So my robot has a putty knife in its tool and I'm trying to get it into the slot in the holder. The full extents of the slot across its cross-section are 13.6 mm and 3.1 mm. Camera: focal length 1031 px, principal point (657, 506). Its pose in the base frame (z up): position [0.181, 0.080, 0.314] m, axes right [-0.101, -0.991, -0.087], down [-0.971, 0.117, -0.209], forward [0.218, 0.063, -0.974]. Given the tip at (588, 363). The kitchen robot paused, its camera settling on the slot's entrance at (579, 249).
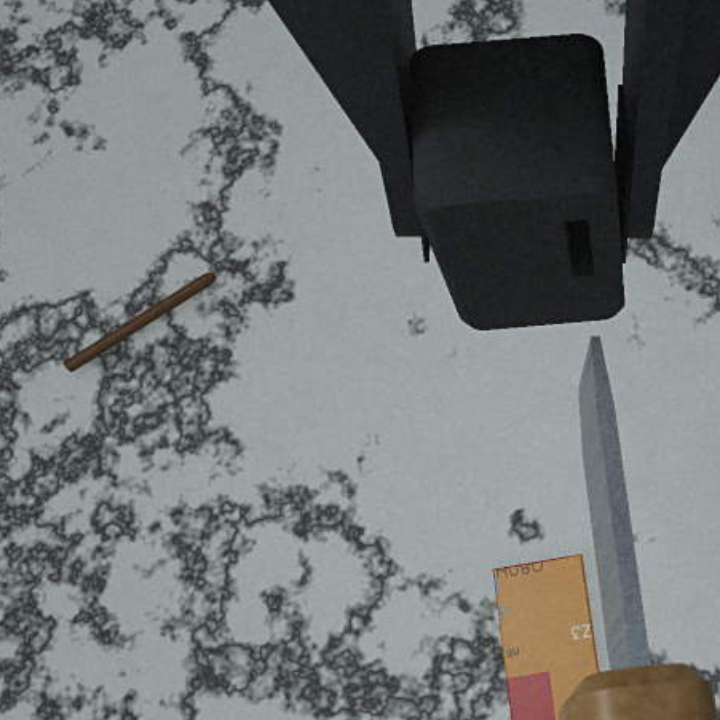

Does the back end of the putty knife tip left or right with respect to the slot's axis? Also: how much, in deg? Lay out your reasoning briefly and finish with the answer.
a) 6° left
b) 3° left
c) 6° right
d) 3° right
Tip at (588, 363)
30 mm back along its center line: (625, 635)
If it were straight, that would be at (611, 639)
The difference has a component of 14.0 px right
At about 10.15 px/mm, that's 14.0 / 10.15 = 1.4 mm
Its back end leans asin(1.4 / 30) = 3° that way, so its tip points left
Answer: d

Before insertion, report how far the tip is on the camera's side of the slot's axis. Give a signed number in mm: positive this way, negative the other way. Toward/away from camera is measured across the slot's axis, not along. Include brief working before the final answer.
Tip at (588, 363), slot at (579, 249)
Gap along the axis ≈ 23.3 mm
Pushed straight in, it lands at (573, 176)
Its miss has a component of 73.2 px towards the camera
Scale that way ≈ 4.63 px/mm
Offset = 73.2 / 4.63 = 15.8 mm
Answer: 15.8

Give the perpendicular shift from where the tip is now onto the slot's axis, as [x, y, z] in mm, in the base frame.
[-1.1, 1.9, -15.6]

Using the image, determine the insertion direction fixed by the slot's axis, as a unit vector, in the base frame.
[1.00, 0.00, -0.07]

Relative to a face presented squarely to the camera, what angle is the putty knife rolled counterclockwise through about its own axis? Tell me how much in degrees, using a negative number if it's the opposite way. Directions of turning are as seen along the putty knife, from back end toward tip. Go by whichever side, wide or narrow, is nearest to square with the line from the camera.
-10

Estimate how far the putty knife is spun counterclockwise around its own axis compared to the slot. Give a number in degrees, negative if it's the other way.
-11

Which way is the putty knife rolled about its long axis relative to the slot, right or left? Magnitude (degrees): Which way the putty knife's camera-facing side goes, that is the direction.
Right, 11°

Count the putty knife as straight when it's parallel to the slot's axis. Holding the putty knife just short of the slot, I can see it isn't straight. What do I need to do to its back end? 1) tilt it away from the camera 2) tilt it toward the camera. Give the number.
1

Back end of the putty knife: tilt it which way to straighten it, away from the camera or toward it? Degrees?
Away from the camera, 2°

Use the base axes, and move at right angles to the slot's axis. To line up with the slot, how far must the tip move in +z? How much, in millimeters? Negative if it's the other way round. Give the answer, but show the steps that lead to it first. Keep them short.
Move right ≈ 0.1 mm, along [-0.01, -0.99, -0.12]
Move away from the camera ≈ 15.8 mm, along [-0.07, 0.12, -0.99]
z: 0.1 × -0.12 + 15.8 × -0.99 = -15.7 mm
Answer: -15.7

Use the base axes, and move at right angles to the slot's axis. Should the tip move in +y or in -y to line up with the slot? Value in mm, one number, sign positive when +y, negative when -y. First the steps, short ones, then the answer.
Move right ≈ 0.1 mm, along [-0.01, -0.99, -0.12]
Move away from the camera ≈ 15.8 mm, along [-0.07, 0.12, -0.99]
y: 0.1 × -0.99 + 15.8 × 0.12 = 1.8 mm
Answer: 1.8

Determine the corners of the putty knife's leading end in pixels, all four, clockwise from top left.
(591, 336), (599, 335), (586, 388), (578, 388)

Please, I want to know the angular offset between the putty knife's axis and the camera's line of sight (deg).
63°

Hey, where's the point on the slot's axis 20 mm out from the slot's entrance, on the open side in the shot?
(591, 392)
